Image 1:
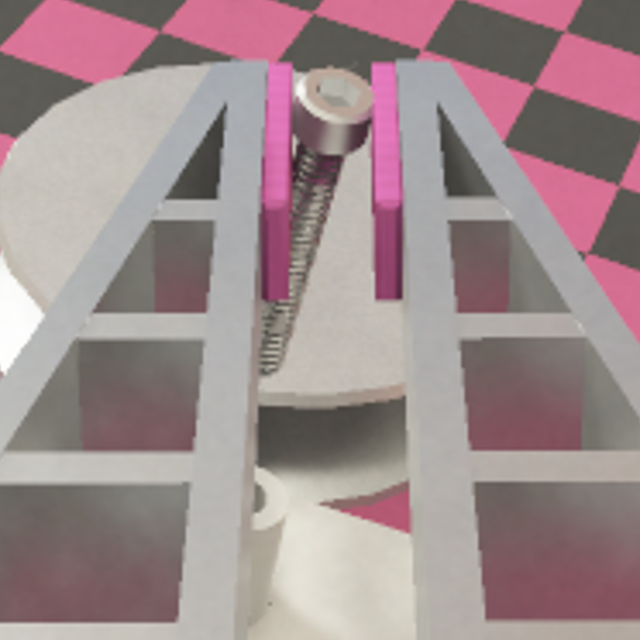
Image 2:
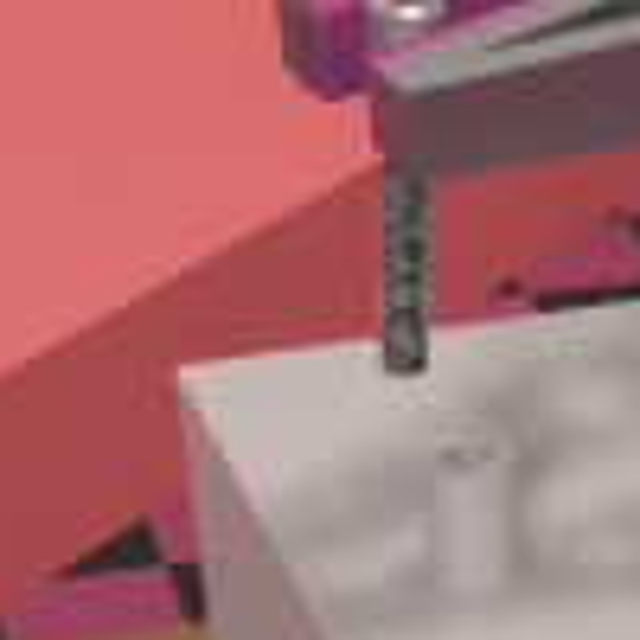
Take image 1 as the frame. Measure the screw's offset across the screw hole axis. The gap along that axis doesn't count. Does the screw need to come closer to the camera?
Yes.
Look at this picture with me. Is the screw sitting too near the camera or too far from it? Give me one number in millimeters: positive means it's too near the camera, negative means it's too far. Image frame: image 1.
-5.4 mm
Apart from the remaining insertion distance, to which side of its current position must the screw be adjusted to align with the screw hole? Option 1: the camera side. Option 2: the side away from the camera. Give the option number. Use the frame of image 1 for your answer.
1
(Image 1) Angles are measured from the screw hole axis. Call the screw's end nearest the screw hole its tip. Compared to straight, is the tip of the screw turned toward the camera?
No
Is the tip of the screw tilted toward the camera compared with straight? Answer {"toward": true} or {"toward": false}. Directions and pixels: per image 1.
{"toward": false}
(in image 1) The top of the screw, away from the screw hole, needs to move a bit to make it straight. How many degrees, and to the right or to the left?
4.1° to the left
